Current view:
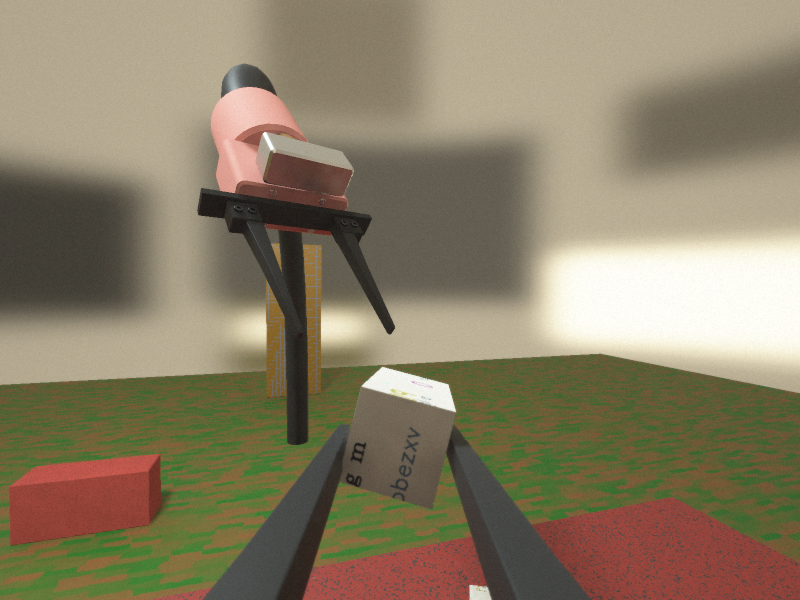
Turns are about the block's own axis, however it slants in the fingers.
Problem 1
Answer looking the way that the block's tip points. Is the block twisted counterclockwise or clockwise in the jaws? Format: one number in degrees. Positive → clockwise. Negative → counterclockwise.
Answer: 14
